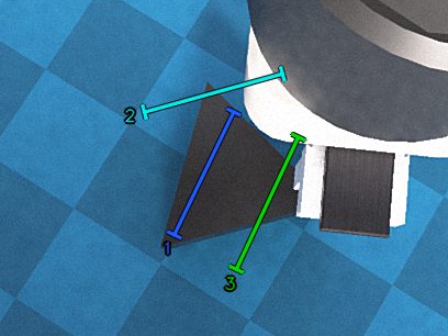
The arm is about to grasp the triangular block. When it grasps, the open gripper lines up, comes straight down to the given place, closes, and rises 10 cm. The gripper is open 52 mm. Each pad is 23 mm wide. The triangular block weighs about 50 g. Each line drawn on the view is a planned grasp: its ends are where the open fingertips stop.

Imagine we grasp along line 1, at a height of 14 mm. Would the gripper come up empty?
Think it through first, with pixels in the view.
Open fingertips: (174, 234) and (233, 111)
Way in: a finger hits the triangular block at (207, 90).
Answer: Yes
